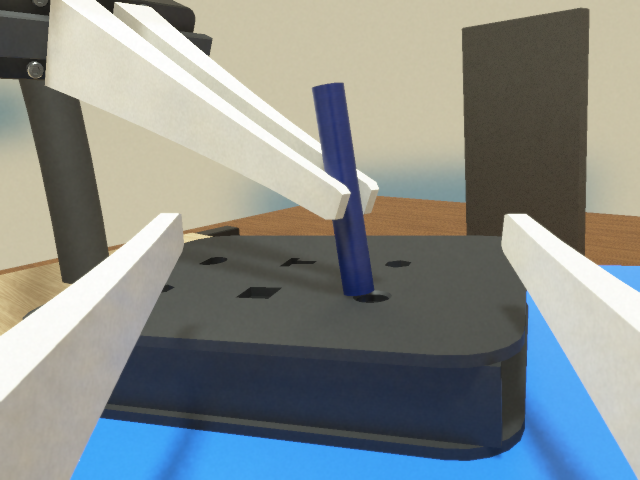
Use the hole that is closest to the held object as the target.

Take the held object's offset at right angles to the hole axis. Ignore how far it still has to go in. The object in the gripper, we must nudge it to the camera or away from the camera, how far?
To the camera, 2 mm.
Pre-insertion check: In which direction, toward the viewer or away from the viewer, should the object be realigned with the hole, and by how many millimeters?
Toward the viewer, 2 mm
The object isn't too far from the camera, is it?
Yes, it is.
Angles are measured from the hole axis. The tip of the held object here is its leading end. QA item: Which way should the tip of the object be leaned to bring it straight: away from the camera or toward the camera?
The tip should be leaned 4° away from the camera.
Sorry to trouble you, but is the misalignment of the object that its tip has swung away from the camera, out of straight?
No
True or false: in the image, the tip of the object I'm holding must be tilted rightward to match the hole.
False
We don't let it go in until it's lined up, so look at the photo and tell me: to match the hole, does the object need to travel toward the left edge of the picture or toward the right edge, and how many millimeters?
Toward the right edge, 3 mm
